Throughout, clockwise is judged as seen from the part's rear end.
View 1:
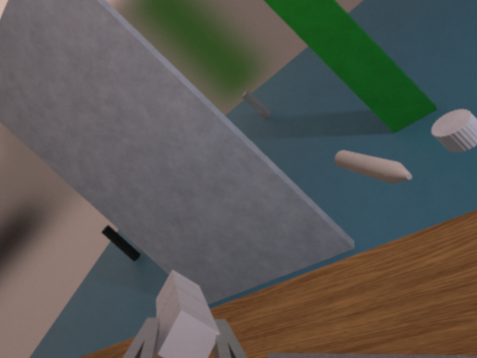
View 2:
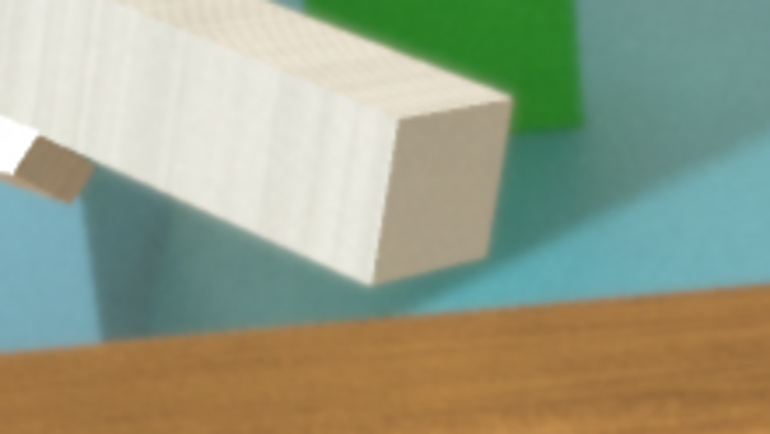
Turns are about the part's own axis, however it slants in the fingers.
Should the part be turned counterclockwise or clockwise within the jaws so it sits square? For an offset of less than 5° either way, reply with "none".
Counterclockwise

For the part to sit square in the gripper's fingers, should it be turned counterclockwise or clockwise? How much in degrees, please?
29° counterclockwise
